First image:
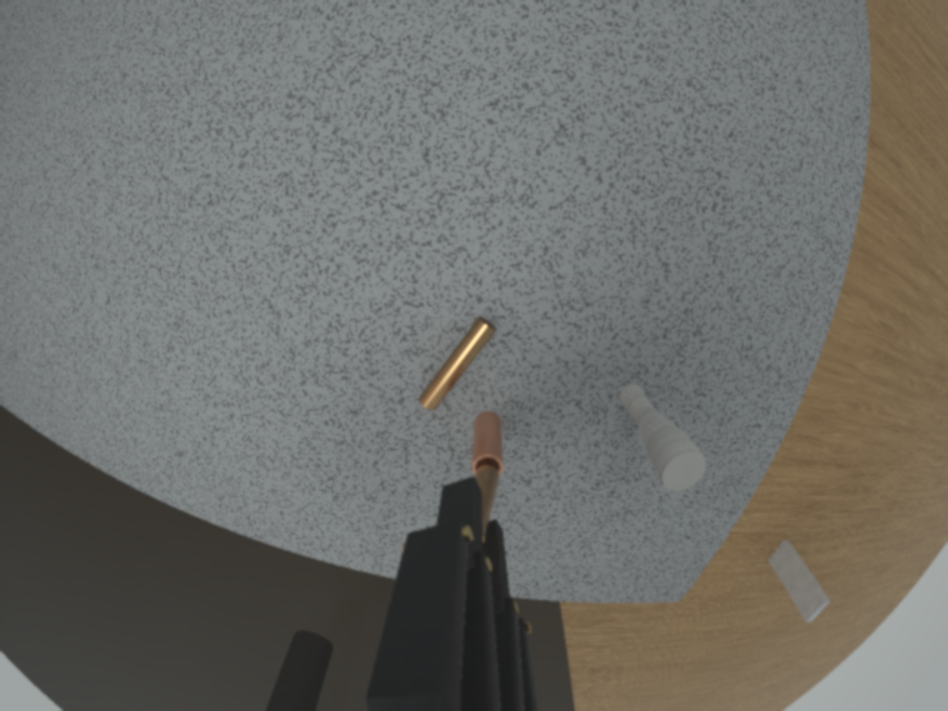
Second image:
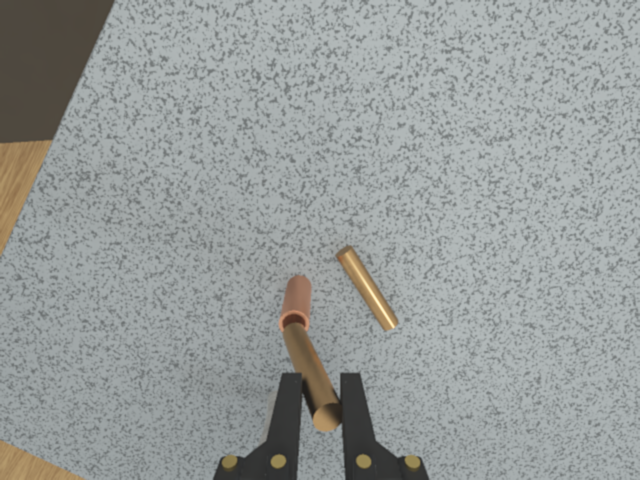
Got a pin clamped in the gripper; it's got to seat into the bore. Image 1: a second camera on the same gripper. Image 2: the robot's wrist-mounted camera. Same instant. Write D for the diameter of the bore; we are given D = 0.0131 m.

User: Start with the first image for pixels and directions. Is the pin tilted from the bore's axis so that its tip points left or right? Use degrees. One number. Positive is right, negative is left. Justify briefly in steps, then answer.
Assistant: Tip at x=487, y=476
20 mm back along its center line: x=482, y=492
If it were straight, that would be at x=487, y=501
The difference has a component of 5.1 px left
At about 2.11 px/mm, that's 5.1 / 2.11 = 2.4 mm
Its rear end leans asin(2.4 / 20) = 7° that way, so its tip points right
Final answer: 7

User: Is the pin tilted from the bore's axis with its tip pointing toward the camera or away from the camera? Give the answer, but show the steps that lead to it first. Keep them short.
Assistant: If it were straight, the pin would be seen about 37° from end-on
It's seen about 23° from end-on
Its rear end leans 37 - 23 = 14° toward the camera, so its tip points away from the camera
Final answer: away

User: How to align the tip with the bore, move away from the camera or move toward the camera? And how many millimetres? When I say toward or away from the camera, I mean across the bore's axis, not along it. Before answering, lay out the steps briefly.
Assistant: The first image: tip at x=487, y=476, bore at x=487, y=468
The second image: tip at x=294, y=333, bore at x=293, y=324
Let g be the gap along the axis, d the offset away from the first image's camera, and s the offset to the right in the first image
s ≈ 0.0 mm
In the first image it looks 4.4 mm out along the axis: 0.59 g + 0.81 d = 4.4
In the second image it looks 0.8 mm across the axis (right is positive): -0.97 d - 0.24 s = 0.8
Solving: g = 8.6 mm, d = -0.8 mm
Final answer: away, 0.8 mm

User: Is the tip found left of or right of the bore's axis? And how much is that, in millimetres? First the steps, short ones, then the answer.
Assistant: Tip at x=487, y=476, bore at x=487, y=468
Gap along the axis ≈ 8.6 mm
Pushed straight in, it lands at x=487, y=467
Its miss has a component of 0.0 px right
Scale that way ≈ 1.87 px/mm
Offset = 0.0 / 1.87 = 0.0 mm
Final answer: 0.0 mm
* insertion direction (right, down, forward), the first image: [0.03, -0.34, 0.94]
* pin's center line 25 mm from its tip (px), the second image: x=305, y=360
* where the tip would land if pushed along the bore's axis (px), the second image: x=295, y=325

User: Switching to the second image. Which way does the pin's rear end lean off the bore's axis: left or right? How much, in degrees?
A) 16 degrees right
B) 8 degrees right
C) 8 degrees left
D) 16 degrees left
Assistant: A

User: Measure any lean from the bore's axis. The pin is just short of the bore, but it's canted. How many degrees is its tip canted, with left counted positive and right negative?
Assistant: +16°
